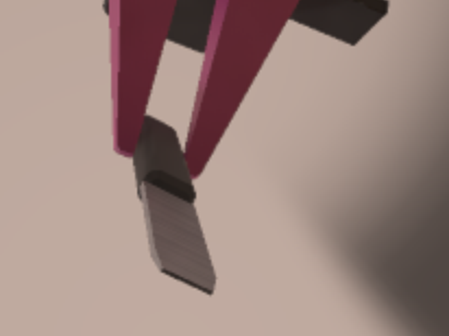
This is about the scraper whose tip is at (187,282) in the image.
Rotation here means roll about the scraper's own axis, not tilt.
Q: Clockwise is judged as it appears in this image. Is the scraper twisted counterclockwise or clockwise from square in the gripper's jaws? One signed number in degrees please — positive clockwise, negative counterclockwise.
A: 8
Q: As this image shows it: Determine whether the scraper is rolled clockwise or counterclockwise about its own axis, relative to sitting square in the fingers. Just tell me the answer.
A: clockwise
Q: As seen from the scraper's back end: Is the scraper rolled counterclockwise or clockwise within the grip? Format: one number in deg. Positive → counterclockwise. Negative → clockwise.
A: 8
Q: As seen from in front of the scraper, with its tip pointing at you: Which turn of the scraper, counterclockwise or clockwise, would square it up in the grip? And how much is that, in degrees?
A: counterclockwise, 8°
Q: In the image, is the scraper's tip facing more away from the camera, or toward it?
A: toward
